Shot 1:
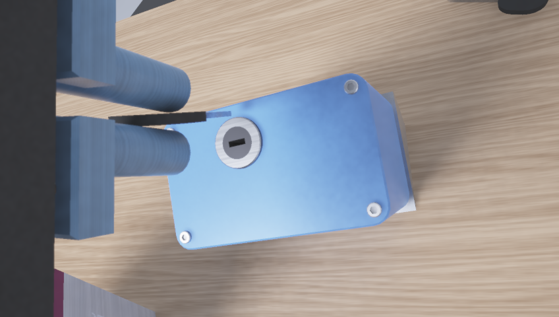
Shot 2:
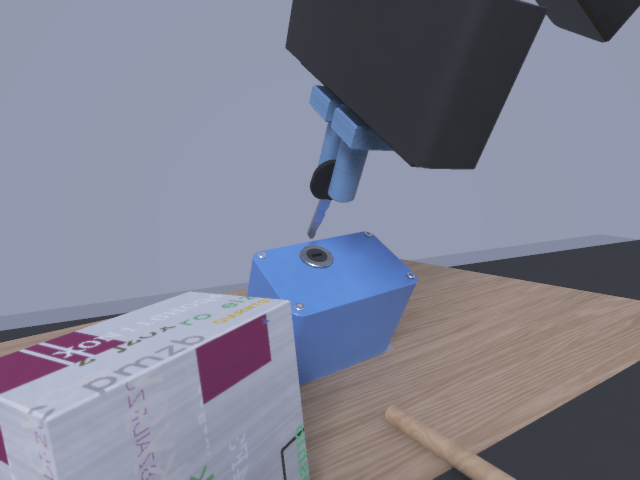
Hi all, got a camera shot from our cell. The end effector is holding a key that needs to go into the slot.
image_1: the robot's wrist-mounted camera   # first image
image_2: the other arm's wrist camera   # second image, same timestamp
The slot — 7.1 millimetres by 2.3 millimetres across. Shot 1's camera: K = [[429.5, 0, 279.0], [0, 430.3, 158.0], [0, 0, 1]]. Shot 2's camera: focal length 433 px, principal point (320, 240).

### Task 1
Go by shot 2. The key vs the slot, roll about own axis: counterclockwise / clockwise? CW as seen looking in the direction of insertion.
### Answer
clockwise
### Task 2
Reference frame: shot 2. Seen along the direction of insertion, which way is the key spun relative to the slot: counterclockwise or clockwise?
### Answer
It's spun clockwise.
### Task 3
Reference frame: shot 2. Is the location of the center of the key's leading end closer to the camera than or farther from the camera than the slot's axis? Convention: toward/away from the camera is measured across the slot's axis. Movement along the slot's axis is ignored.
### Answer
farther
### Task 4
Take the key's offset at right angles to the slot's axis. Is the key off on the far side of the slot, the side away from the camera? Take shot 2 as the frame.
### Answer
Yes
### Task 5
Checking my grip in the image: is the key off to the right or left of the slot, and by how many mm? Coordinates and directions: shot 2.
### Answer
Left, 6.0 mm
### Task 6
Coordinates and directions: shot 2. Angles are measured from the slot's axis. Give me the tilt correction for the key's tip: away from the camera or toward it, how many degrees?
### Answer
Toward the camera, 7°
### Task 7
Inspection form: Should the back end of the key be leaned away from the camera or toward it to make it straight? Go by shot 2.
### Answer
The back end should be leaned 7° away from the camera.
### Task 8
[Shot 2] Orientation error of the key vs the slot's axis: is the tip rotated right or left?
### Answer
left
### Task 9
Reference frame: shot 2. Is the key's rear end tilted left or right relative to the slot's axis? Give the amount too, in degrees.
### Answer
right, 6°
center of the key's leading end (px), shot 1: (228, 113)
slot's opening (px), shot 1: (236, 142)
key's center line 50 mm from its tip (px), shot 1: (143, 120)
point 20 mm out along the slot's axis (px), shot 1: (209, 139)
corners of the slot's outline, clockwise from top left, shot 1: (228, 141), (244, 137), (245, 143), (229, 147)
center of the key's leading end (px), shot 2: (311, 237)
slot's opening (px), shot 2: (317, 255)
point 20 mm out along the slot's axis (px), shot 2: (324, 227)
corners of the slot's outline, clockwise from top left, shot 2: (310, 255), (321, 252), (323, 255), (312, 257)
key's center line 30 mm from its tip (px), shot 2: (326, 199)
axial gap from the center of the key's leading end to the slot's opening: 4.9 mm
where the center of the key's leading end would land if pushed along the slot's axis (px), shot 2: (309, 244)
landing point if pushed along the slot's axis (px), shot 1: (235, 115)
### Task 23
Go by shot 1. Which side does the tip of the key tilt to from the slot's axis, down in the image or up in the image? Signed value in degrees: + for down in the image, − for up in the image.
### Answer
-8
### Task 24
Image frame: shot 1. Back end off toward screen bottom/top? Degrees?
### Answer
Toward screen bottom, 8°
